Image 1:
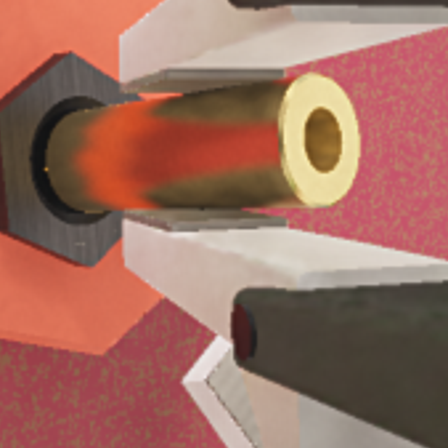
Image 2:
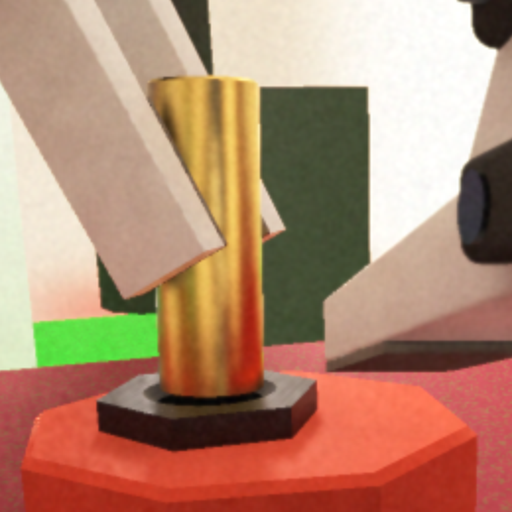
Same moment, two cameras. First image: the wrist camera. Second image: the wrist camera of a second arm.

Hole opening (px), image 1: (82, 160)
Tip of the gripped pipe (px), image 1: (86, 160)
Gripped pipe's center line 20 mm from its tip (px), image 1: (173, 153)
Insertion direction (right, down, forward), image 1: [-0.64, 0.00, 0.77]
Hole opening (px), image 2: (209, 389)
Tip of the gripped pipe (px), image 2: (212, 386)
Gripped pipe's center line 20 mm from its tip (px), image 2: (208, 258)
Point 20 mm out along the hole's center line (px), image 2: (202, 262)
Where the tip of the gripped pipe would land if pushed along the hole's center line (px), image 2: (212, 389)
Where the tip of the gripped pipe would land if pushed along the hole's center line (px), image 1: (84, 160)

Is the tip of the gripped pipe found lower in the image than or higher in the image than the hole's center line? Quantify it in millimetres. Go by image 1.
0.0 mm

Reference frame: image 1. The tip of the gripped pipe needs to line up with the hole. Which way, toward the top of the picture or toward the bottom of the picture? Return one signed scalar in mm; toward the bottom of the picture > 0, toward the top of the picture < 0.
0.0

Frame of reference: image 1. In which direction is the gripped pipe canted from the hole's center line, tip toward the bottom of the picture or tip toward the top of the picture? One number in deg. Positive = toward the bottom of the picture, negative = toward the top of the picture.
2.8

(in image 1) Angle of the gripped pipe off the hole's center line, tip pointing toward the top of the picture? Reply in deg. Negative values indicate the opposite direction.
-2.8
